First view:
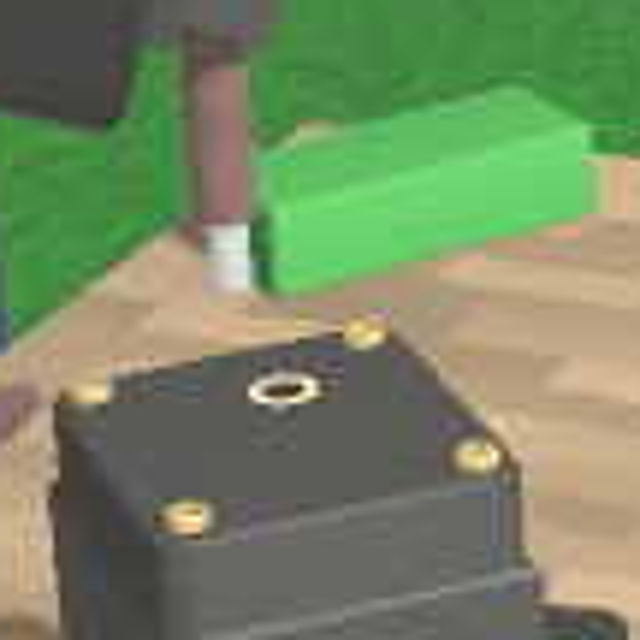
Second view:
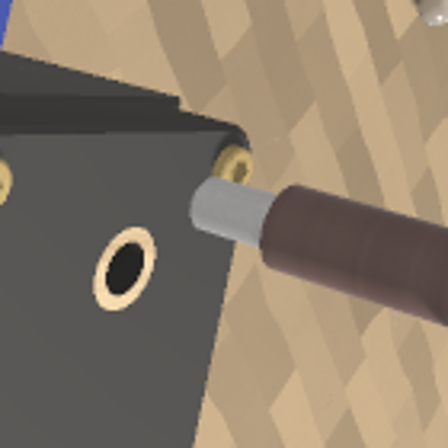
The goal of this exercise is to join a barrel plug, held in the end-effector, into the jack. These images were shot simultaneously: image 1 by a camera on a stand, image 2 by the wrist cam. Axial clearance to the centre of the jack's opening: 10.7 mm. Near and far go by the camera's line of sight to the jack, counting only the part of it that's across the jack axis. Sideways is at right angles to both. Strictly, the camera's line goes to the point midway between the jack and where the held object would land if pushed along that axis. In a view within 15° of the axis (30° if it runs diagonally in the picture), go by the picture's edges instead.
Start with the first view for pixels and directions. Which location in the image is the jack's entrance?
(283, 390)
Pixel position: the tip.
(232, 292)
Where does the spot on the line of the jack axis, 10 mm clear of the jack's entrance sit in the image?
(277, 319)
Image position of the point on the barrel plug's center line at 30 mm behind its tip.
(214, 75)
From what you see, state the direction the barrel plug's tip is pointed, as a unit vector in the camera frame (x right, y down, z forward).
[0.10, 0.87, 0.49]
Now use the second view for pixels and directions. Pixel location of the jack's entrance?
(125, 268)
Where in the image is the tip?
(202, 201)
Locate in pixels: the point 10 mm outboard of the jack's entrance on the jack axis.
(195, 293)
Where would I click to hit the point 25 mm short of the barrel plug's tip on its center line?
(404, 263)
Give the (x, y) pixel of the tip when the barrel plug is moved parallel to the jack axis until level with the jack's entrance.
(126, 177)
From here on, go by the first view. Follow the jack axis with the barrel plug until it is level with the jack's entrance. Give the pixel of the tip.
(238, 366)
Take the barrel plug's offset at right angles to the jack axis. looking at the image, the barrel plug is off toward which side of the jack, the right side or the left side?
the left side
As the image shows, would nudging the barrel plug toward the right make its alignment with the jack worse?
No
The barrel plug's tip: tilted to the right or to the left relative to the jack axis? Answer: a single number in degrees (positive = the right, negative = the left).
0
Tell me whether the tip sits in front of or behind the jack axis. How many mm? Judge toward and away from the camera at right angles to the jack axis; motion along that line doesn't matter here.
behind, 8.9 mm
